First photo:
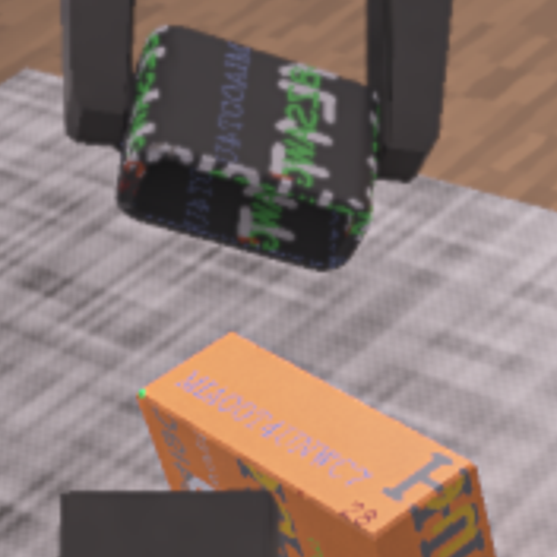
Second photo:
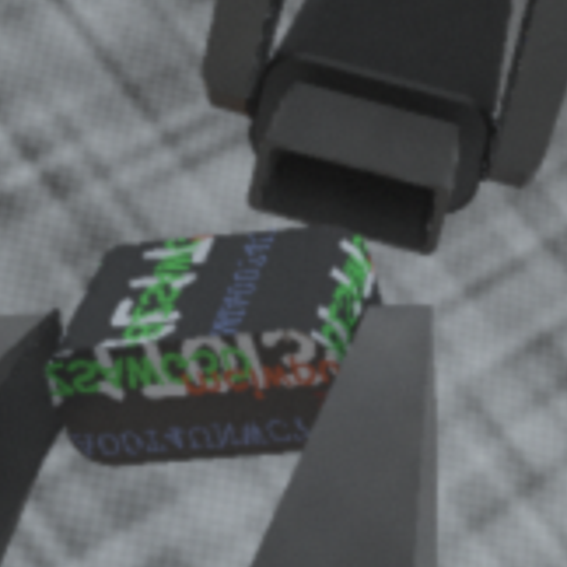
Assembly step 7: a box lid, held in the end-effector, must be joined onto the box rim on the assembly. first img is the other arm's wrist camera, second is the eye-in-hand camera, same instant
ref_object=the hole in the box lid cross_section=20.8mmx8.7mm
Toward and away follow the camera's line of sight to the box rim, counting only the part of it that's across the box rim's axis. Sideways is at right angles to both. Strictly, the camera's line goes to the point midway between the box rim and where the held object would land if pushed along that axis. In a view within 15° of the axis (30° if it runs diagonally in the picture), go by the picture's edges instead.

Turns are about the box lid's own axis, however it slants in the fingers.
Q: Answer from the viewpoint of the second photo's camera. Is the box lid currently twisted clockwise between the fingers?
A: No
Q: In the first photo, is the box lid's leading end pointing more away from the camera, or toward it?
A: Toward
